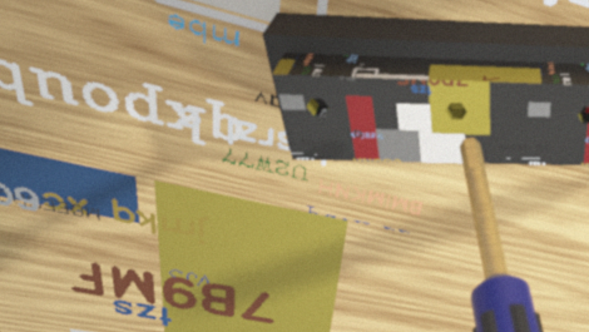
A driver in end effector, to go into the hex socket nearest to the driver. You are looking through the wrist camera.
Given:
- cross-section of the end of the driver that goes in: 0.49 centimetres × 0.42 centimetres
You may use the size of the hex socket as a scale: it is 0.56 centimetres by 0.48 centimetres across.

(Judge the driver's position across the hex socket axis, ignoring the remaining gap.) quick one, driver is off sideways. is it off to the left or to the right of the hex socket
to the right

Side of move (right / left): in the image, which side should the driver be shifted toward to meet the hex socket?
Left

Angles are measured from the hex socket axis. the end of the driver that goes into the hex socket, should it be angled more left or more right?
right

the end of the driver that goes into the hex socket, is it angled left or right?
left

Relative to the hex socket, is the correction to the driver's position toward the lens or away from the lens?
Away from the lens

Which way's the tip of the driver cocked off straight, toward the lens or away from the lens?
Toward

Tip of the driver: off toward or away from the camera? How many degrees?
Toward, 11°

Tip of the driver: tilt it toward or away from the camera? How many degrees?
Away, 11°
